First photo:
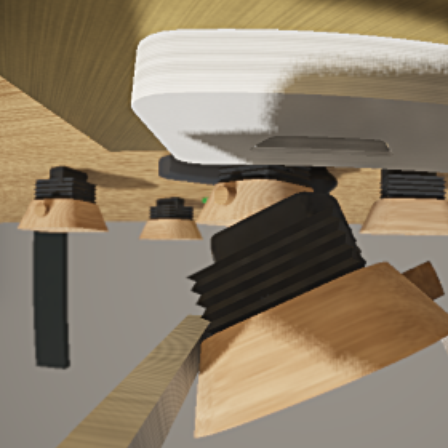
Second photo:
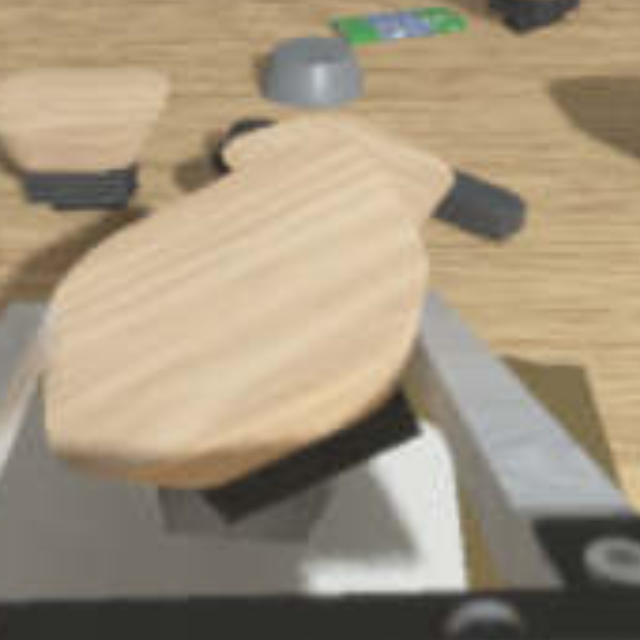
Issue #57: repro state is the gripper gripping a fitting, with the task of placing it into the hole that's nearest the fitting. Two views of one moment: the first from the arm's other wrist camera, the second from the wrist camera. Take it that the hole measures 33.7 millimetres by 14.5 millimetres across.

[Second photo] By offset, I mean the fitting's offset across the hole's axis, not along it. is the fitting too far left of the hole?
no

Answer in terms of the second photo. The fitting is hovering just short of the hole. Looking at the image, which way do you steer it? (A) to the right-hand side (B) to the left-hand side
B

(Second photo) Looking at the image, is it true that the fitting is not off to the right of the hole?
No

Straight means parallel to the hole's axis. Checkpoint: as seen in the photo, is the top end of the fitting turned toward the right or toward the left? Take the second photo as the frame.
left

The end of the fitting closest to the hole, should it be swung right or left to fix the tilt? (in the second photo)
It should be swung left.

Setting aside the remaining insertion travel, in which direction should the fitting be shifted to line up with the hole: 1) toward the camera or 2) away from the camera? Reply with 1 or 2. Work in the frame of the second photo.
2

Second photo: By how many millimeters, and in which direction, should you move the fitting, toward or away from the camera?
1 mm away from the camera

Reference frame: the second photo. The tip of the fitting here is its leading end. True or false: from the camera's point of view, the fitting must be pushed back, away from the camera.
True

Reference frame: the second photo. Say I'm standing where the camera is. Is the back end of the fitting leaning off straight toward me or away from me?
Toward

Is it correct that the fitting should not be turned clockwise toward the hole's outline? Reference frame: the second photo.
No

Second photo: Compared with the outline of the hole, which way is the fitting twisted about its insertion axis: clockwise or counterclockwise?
It's twisted counterclockwise.

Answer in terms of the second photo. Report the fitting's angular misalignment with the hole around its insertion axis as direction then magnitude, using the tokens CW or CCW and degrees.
CCW 15.9
